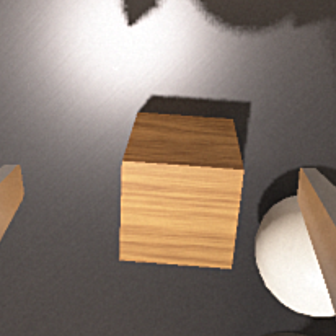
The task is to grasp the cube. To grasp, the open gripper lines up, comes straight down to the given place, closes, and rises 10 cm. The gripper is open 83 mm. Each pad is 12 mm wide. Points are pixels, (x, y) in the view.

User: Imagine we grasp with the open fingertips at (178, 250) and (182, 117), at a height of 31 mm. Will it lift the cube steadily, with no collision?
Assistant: Yes.
